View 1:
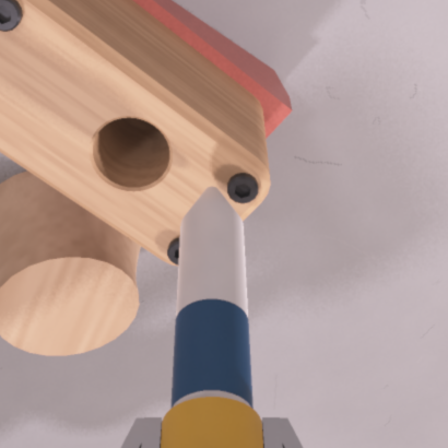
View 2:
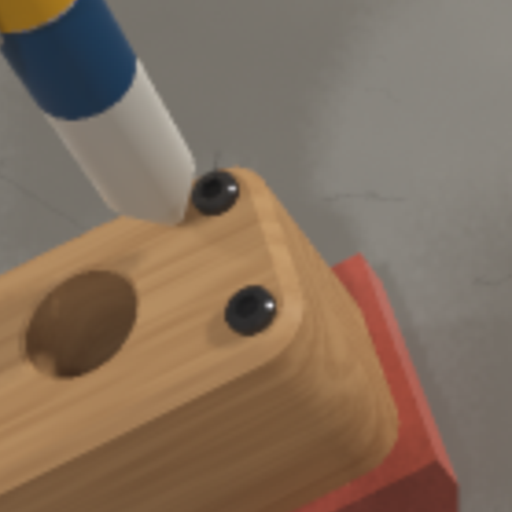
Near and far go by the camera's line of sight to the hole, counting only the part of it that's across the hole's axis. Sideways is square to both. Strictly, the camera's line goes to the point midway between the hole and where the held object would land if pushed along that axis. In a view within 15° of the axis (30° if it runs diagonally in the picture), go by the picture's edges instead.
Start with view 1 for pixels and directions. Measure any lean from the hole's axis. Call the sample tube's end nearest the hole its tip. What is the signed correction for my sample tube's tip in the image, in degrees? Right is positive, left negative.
3°
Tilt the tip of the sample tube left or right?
Right
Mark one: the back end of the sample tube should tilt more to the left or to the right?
left
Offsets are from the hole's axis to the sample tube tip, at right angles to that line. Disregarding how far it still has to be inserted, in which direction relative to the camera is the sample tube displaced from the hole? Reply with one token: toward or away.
away
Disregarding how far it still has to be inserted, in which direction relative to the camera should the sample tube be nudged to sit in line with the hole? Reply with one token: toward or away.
toward
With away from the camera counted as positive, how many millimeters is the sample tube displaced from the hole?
2.8 mm
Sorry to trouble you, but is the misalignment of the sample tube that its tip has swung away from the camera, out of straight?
No
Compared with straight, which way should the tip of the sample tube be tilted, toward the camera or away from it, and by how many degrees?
Away from the camera, 10°
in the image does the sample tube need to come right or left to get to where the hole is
left
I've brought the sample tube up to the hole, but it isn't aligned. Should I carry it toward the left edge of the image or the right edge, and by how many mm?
The left edge, 15.2 mm
